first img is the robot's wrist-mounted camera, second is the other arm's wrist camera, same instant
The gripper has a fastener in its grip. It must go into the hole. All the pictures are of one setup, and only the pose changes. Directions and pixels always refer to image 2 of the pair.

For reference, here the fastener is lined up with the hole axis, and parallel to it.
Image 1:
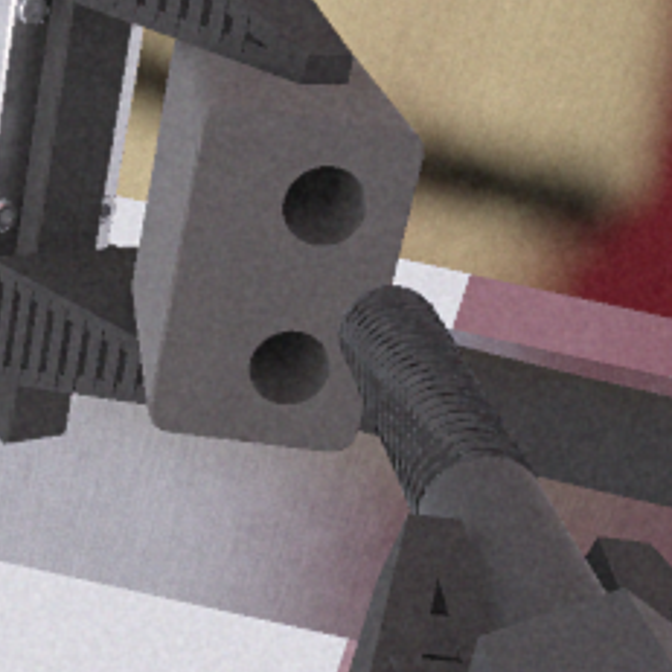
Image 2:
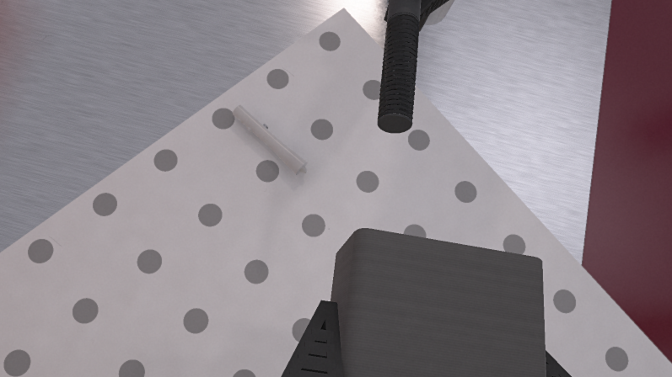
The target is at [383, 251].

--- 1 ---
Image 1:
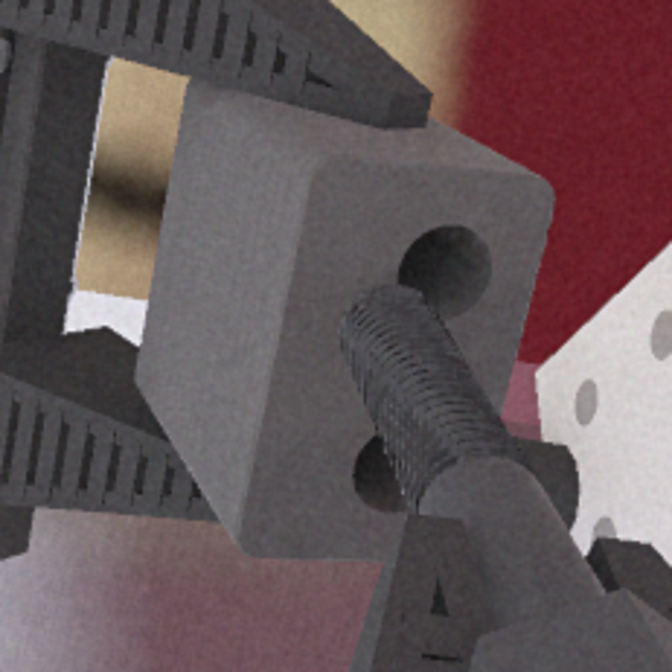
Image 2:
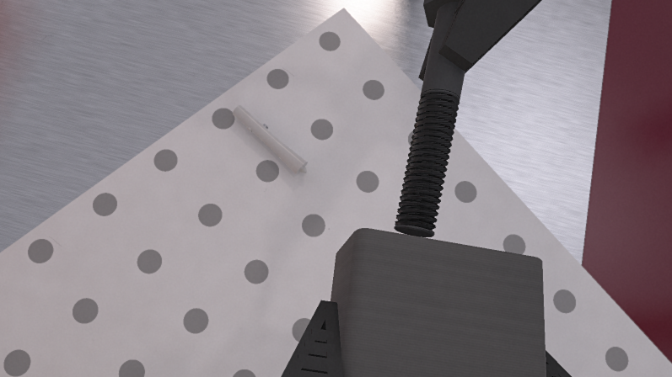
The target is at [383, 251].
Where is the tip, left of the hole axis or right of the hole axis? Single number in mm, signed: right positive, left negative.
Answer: 6.8

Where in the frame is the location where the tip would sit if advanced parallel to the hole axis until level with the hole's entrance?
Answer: [412, 248]

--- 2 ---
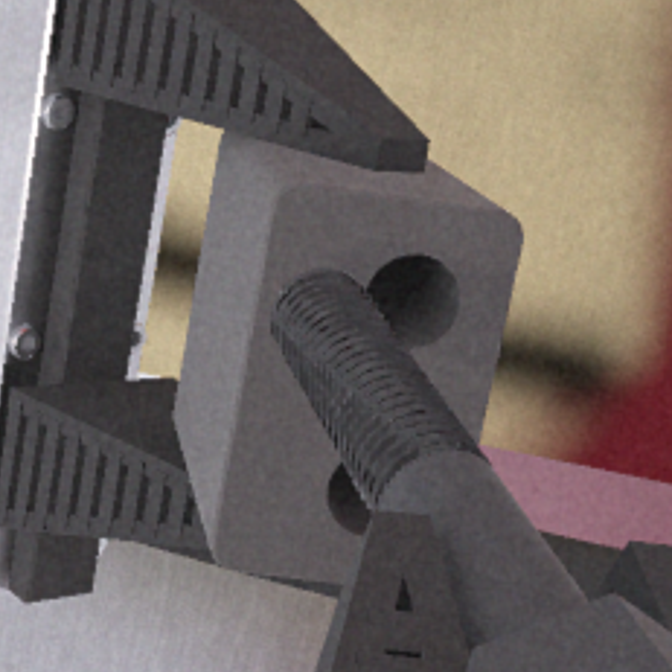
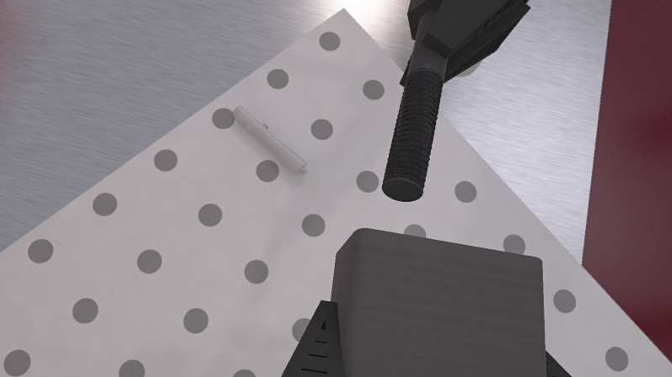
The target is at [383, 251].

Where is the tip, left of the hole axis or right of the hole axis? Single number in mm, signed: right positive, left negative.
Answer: 3.1

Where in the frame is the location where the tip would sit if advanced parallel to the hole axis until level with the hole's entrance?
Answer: [398, 238]

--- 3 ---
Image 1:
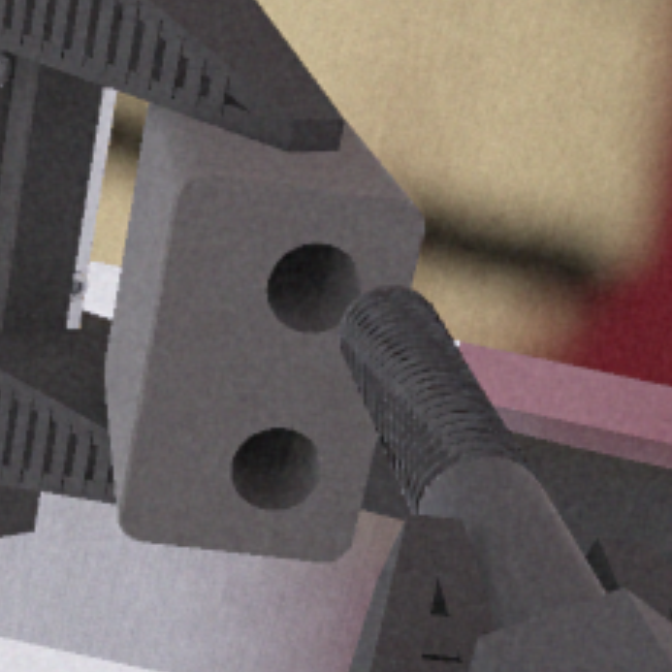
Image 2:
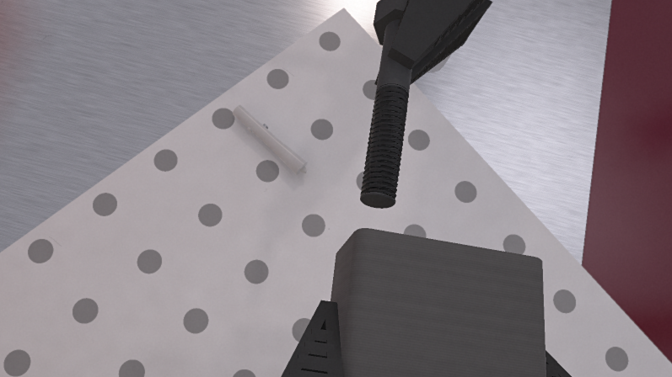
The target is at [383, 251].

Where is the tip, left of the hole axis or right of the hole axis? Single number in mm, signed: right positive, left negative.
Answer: -2.8

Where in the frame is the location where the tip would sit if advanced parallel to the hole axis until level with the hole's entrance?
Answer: [372, 254]

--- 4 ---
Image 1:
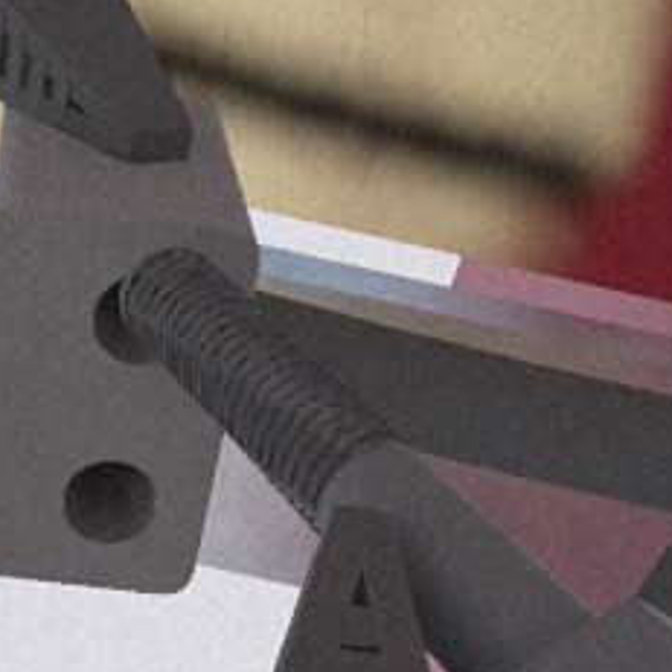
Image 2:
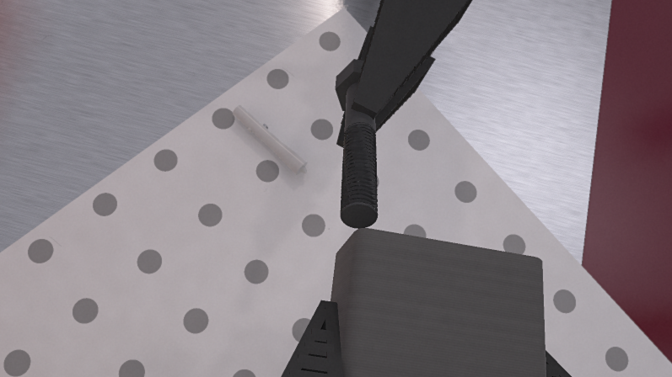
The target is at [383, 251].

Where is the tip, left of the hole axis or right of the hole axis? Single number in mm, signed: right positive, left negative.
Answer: -7.1

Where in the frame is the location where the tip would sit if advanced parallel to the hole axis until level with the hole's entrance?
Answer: [355, 247]

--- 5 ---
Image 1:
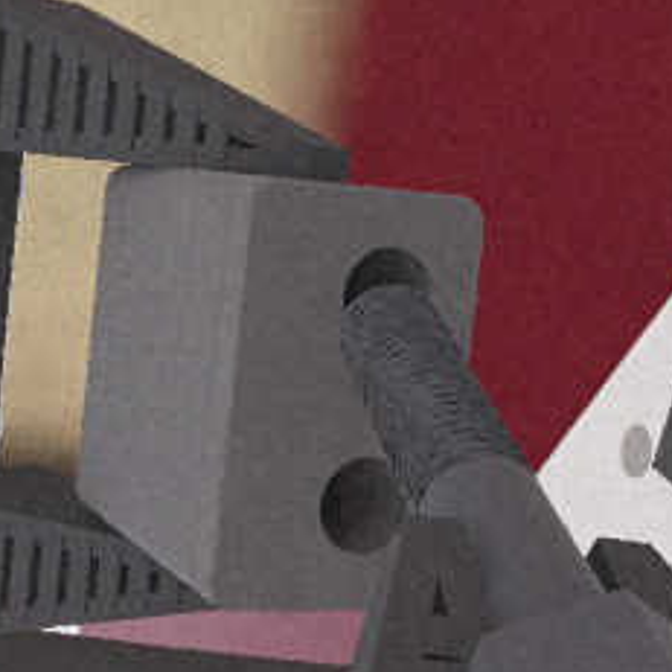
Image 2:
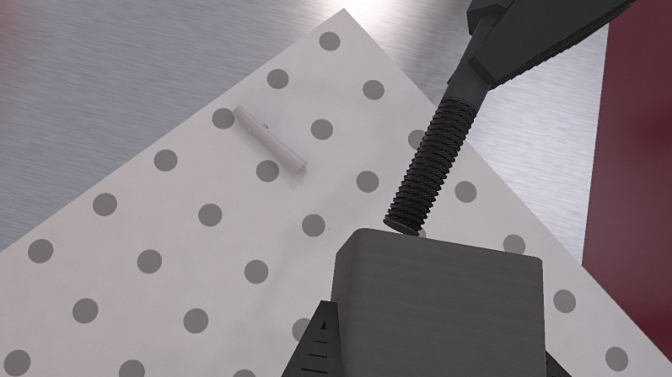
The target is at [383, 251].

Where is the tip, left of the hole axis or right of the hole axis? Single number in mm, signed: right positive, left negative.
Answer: 3.5

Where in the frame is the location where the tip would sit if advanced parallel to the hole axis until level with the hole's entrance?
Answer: [398, 251]
